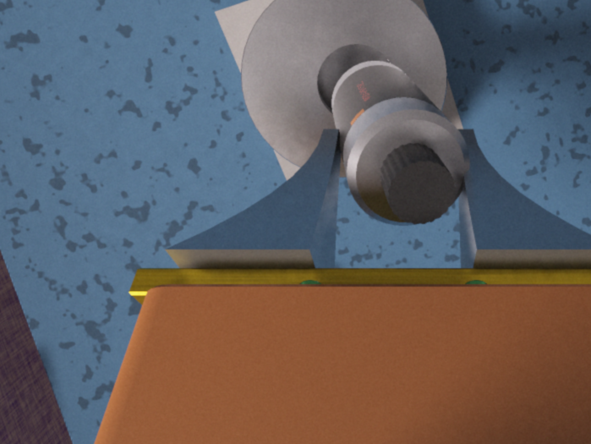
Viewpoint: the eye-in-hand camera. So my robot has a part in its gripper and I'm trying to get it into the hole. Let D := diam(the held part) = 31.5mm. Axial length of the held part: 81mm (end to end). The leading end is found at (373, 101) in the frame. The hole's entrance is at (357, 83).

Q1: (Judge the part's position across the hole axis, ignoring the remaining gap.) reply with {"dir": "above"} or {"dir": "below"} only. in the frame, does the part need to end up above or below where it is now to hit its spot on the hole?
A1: {"dir": "above"}
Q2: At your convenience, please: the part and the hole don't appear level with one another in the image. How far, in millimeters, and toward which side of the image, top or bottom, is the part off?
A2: Toward the bottom, 2.1 mm
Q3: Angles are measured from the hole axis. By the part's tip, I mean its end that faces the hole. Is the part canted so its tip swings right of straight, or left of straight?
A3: Left
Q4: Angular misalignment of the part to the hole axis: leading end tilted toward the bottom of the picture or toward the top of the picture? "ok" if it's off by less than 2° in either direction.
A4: Up
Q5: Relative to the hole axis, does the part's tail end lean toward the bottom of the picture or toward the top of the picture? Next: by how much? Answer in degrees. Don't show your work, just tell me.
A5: Down, 4°
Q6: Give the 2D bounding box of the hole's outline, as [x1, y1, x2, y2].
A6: [317, 44, 395, 121]
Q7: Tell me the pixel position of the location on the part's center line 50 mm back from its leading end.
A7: (397, 146)
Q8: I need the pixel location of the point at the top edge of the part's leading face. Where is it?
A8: (373, 65)
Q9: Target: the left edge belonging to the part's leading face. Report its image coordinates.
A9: (337, 103)
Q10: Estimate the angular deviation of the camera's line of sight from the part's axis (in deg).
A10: 17°
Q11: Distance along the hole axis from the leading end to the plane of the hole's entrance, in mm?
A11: Can't tell exactly from nearly end-on: roughly 17 to 40 mm. A side view would settle it.
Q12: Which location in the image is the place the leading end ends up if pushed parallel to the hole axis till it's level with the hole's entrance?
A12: (369, 88)
